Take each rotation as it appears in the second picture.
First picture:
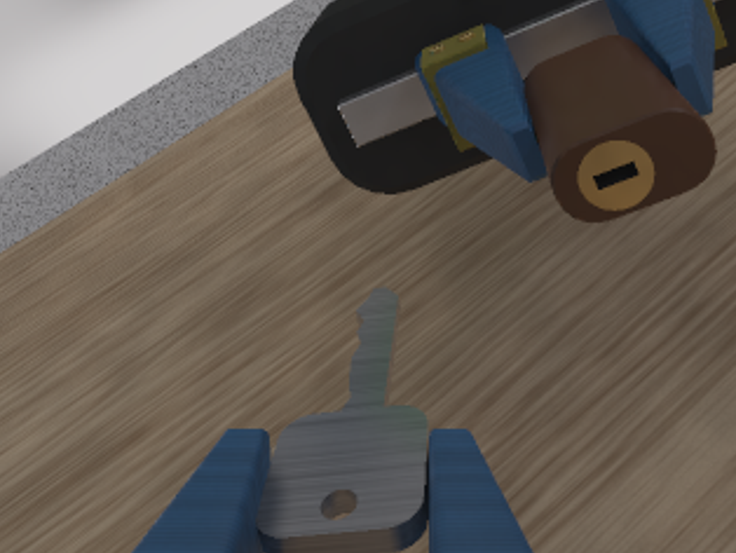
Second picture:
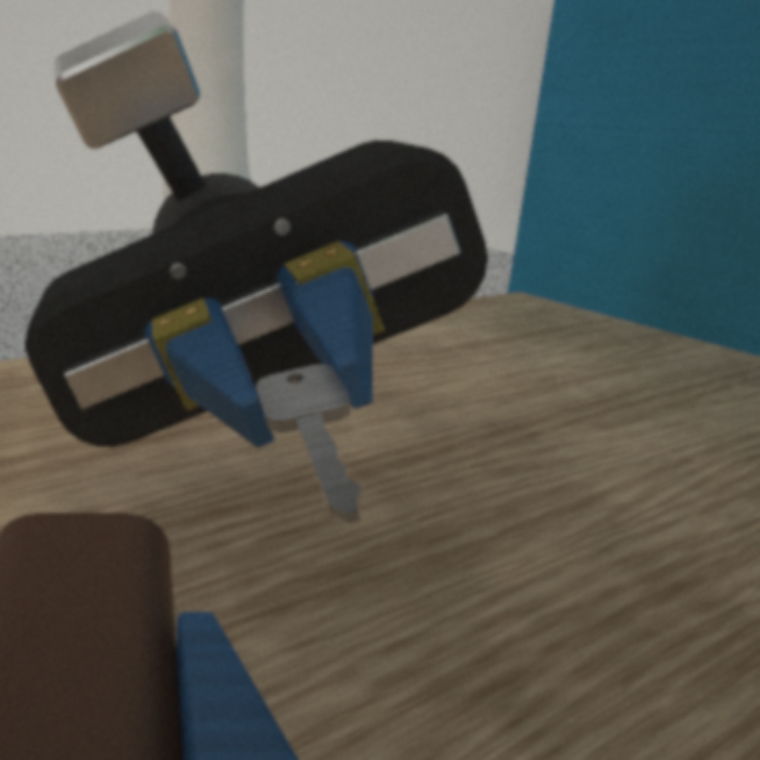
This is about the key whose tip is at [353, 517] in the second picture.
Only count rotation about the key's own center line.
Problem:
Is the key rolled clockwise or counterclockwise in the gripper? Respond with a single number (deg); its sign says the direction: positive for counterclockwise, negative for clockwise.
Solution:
-9
